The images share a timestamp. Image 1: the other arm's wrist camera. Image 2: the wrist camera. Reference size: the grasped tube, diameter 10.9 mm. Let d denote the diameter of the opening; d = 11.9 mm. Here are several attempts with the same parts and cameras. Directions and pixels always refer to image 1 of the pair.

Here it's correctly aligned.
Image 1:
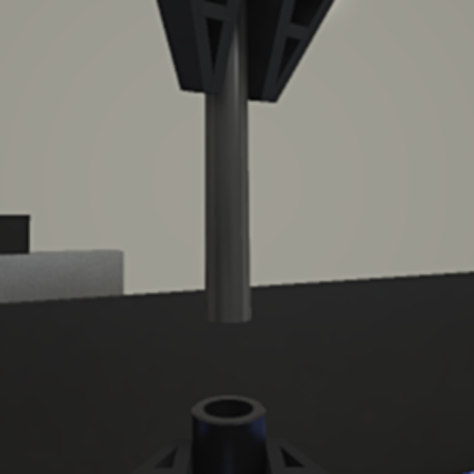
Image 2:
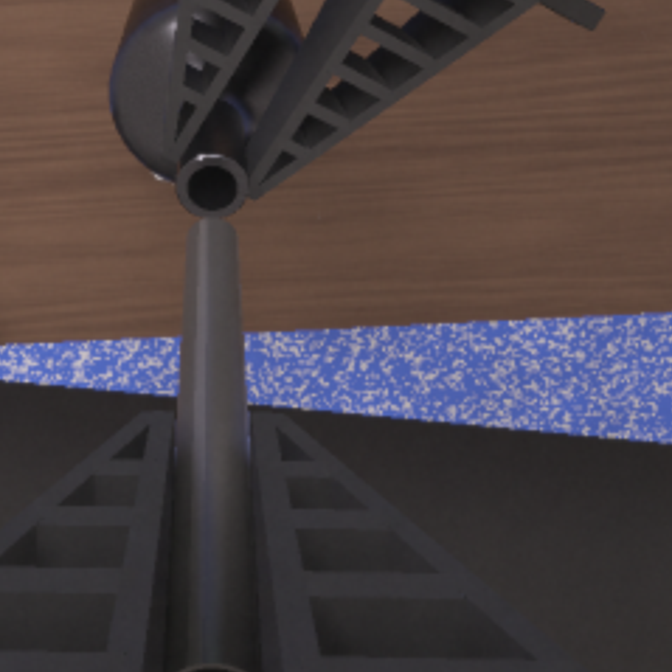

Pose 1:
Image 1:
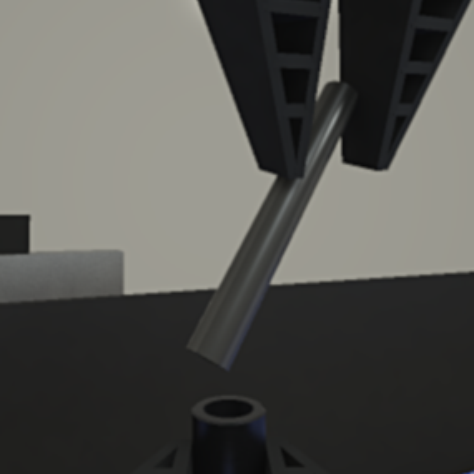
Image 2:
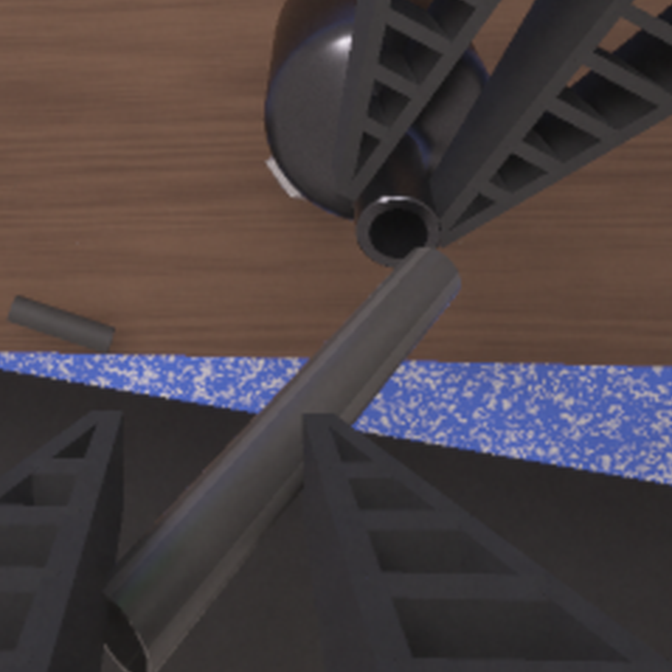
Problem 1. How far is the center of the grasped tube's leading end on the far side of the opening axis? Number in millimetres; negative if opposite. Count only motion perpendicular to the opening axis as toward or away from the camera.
-2

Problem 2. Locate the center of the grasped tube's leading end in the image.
(207, 359)

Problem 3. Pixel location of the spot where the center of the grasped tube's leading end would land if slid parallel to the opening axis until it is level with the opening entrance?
(207, 411)

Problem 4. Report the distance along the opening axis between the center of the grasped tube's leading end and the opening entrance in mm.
12 mm
